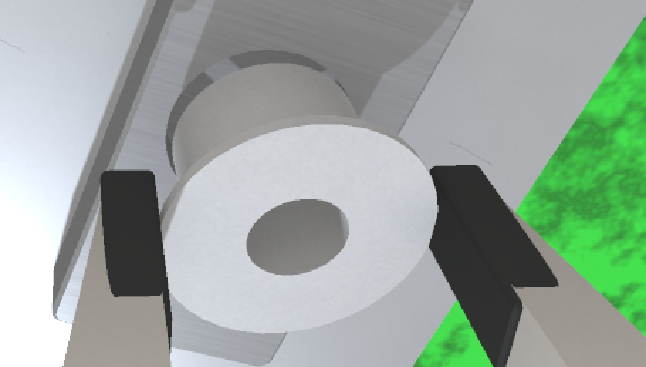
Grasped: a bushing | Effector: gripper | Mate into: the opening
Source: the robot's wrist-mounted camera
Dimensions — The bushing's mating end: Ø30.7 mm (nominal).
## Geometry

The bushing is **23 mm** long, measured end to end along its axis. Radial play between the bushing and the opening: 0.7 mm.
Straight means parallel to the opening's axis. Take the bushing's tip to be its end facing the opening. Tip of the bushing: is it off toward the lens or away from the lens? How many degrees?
Toward the lens, 8°
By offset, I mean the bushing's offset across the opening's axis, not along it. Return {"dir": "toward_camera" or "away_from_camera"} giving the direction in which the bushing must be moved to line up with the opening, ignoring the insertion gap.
{"dir": "away_from_camera"}
